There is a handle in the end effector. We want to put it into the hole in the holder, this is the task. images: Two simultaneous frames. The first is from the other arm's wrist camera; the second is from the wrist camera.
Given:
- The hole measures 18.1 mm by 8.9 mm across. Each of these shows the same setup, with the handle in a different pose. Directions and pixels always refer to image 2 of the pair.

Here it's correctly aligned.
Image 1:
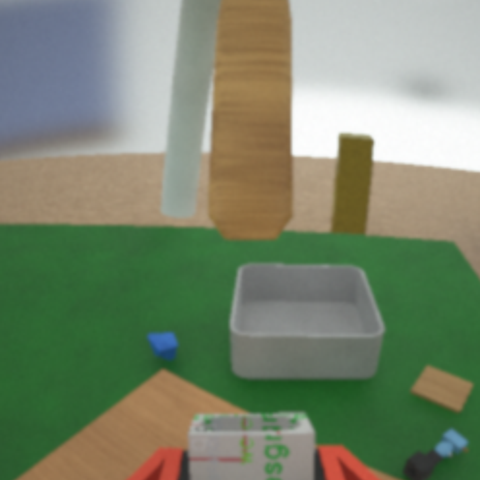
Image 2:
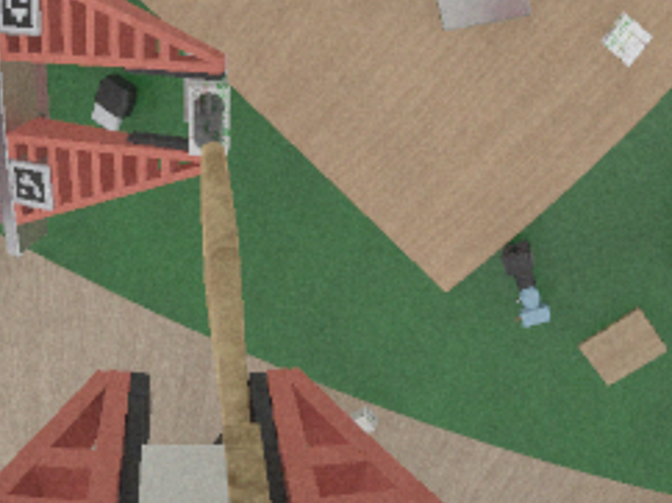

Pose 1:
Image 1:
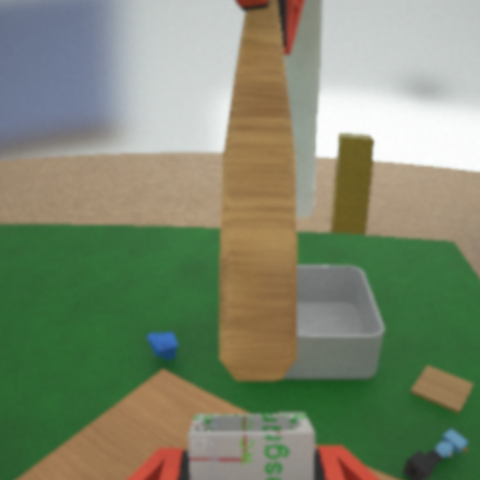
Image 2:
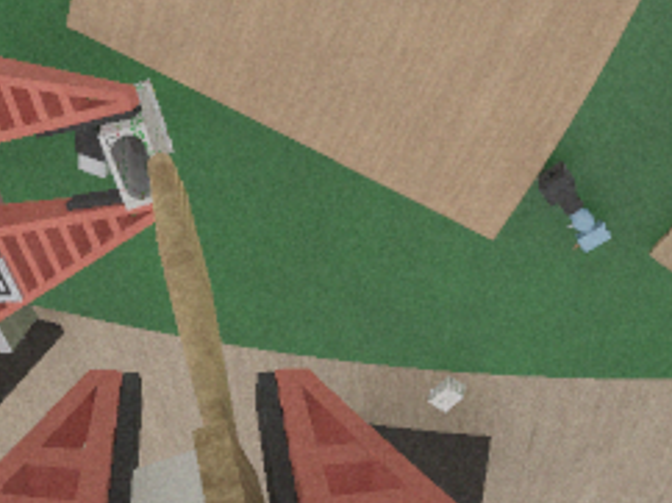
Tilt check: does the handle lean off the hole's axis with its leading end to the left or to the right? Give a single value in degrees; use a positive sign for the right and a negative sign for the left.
-3
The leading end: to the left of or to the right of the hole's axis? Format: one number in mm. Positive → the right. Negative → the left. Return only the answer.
7.9
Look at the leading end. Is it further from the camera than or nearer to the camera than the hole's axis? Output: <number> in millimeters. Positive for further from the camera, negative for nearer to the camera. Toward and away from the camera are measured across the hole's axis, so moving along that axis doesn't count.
-1.0
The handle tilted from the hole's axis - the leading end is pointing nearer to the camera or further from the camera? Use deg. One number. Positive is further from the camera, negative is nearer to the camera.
1
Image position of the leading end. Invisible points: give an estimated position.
(166,175)
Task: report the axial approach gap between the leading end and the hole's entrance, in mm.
6.6
